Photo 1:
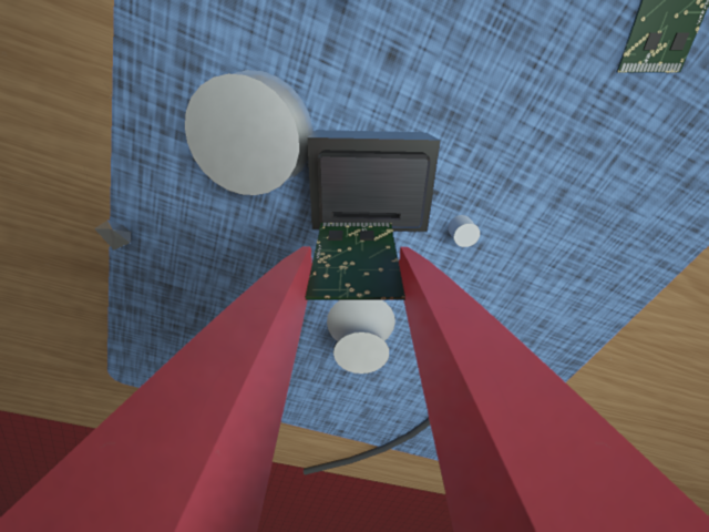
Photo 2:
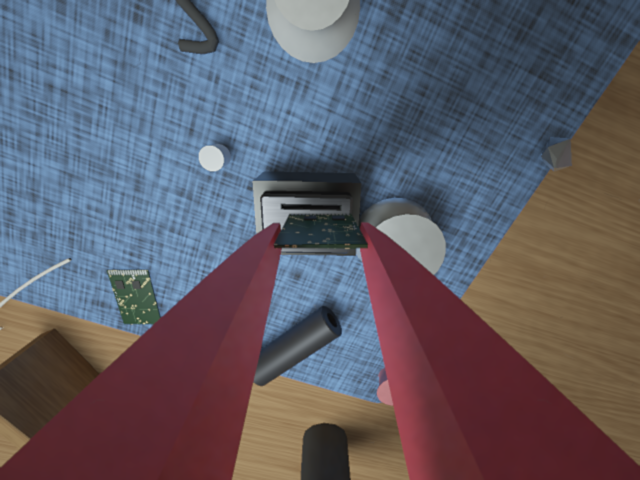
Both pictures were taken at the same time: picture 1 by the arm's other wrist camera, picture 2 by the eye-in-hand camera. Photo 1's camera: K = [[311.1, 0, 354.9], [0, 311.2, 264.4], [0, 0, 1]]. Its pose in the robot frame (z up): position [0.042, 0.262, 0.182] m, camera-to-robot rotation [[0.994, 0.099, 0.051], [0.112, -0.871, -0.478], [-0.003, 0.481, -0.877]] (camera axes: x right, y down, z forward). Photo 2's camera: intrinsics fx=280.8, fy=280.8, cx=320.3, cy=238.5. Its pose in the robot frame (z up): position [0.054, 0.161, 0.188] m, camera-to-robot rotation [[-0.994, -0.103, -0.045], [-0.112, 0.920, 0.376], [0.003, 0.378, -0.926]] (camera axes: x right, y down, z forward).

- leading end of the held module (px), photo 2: [320, 214]
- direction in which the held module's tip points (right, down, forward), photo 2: [-0.01, -0.29, 0.96]
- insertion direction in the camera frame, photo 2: [0.00, -0.38, 0.93]
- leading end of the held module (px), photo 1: [356, 223]

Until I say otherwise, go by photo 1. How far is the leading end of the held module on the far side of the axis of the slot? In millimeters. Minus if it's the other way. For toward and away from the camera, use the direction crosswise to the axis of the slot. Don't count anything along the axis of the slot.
-0.9
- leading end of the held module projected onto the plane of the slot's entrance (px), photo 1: [356, 214]

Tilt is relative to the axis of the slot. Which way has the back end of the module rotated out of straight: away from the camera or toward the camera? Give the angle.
Away from the camera, 5.6°

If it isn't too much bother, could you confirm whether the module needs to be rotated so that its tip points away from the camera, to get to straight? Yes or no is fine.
Yes
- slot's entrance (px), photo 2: [311, 207]
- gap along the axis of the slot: 13.3 mm
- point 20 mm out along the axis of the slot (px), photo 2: [310, 217]
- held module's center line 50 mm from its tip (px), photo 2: [320, 241]
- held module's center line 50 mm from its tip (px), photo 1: [355, 288]
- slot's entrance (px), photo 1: [366, 215]

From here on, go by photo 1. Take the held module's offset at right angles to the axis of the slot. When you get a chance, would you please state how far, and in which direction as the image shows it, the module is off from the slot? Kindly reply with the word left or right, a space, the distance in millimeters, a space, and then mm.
left 5.3 mm
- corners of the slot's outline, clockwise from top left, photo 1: [333, 212], [399, 214], [399, 218], [333, 217]
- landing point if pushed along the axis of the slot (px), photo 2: [320, 208]
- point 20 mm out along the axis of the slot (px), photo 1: [367, 230]
